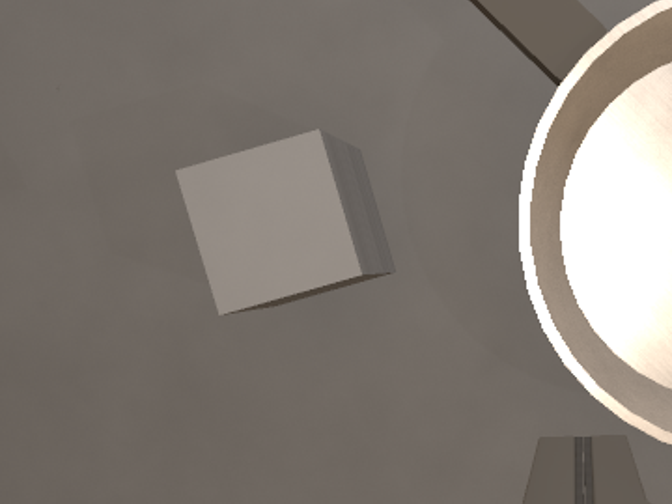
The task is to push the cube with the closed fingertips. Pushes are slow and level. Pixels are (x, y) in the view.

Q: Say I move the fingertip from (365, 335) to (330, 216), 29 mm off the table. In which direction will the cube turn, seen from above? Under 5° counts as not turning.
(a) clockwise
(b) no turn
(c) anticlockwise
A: c
